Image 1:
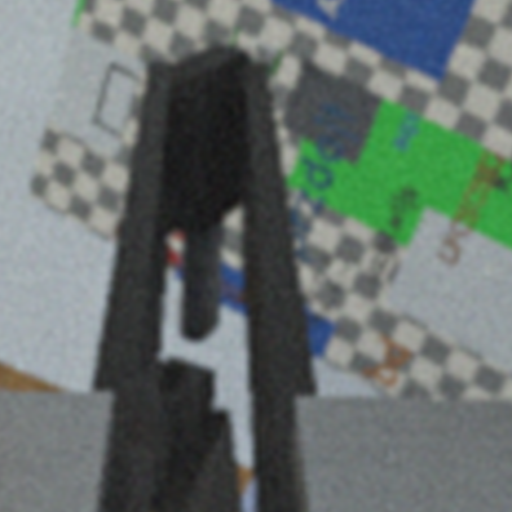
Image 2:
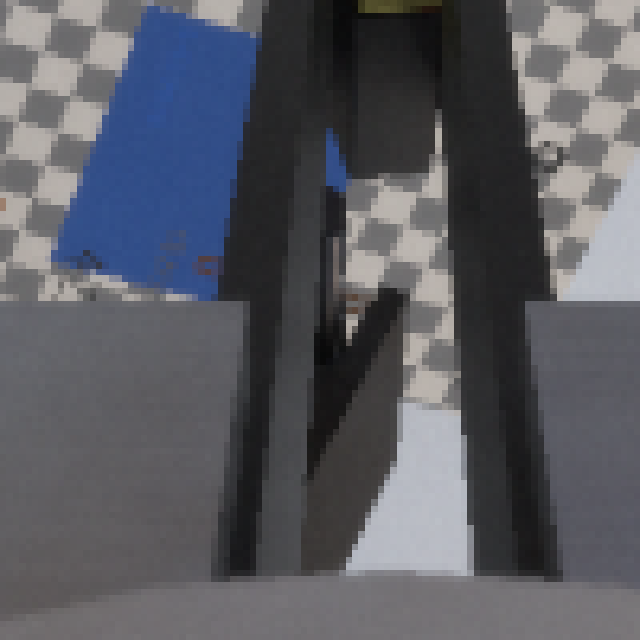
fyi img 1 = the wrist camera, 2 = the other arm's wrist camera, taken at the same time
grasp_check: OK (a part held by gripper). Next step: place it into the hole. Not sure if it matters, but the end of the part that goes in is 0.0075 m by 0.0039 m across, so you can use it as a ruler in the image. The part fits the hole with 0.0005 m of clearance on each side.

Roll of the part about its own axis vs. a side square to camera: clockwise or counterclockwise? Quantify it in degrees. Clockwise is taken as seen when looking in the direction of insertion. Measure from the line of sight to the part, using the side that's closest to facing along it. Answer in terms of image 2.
Unclear from this view: somewhere between 29° clockwise and 1° counterclockwise. A closer look or another angle would help.
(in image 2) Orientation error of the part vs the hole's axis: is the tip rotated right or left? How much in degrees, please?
1° right
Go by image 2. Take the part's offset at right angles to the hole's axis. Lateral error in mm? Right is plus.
-4 mm
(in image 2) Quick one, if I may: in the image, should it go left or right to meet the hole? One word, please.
right
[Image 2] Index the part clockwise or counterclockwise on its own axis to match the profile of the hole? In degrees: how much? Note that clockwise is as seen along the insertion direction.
Hard to tell from this view: probably between 25° clockwise and 5° counterclockwise. I'd look again from closer, or from another side.
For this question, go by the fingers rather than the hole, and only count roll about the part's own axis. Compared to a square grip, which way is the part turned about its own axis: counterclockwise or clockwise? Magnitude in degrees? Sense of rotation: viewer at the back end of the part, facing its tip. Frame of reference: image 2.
Can't tell exactly from this view: somewhere between 32° clockwise and 2° clockwise. A closer look or another angle would help.
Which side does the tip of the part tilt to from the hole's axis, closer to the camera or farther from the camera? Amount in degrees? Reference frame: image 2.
1° closer
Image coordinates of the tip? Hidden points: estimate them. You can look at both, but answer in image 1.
(199, 330)
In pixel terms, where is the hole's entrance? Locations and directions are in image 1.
(170, 378)
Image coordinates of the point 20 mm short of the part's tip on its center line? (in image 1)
(205, 184)
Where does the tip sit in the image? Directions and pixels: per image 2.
(326, 210)
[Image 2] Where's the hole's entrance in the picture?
(377, 137)
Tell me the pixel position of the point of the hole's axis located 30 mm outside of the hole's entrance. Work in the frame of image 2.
(361, 380)
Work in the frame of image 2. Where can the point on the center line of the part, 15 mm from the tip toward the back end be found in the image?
(317, 330)
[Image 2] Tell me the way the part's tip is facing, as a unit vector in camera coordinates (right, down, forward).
[0.07, -0.84, -0.53]
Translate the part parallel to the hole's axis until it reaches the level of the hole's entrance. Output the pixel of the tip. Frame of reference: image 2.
(329, 140)
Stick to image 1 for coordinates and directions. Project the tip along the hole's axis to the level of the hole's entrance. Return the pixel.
(198, 387)
